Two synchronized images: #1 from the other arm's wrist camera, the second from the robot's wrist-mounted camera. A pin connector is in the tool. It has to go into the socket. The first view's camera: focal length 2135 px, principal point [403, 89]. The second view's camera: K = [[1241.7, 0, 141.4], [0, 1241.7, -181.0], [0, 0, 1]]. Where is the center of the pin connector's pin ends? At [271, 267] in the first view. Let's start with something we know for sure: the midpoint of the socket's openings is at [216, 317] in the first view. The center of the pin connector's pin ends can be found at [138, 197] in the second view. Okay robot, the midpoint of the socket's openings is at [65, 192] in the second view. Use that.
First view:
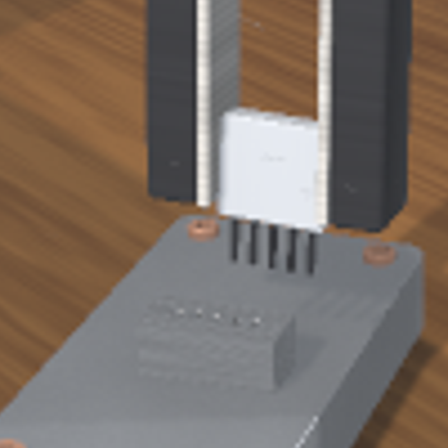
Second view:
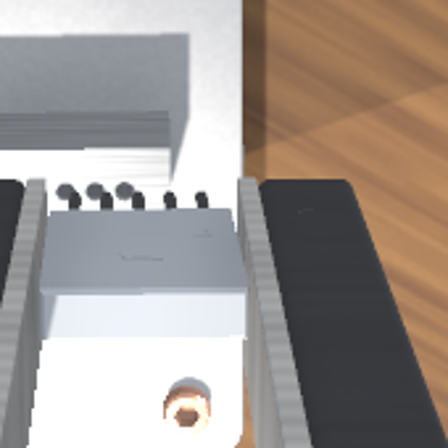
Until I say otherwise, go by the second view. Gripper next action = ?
Swing the pin connector's tail end 7° to the far side, pivoting on its tip. Move the pin connector 6.0 mm left and 3.7 mm to the far side. Then slide it straight in.
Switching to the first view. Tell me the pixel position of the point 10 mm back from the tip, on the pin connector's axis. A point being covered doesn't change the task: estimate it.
[275, 191]
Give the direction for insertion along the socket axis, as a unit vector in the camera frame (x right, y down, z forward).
[0.00, 0.92, 0.39]
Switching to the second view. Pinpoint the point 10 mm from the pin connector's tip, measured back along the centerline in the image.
[141, 251]
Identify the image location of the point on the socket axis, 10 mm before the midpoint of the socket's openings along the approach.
[57, 256]
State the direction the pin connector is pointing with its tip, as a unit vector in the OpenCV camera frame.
[-0.02, -0.10, 1.00]
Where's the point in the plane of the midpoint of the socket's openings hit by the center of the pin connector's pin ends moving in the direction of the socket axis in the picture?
[139, 158]
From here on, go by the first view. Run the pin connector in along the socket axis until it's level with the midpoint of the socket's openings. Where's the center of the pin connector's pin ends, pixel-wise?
[272, 313]
